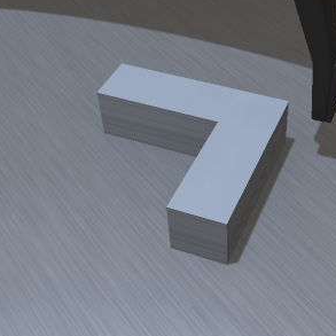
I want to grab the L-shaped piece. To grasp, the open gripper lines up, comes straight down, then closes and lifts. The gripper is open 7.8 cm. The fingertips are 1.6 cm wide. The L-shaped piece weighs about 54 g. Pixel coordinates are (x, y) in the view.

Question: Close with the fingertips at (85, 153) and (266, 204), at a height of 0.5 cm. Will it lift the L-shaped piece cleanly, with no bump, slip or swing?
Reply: Yes.
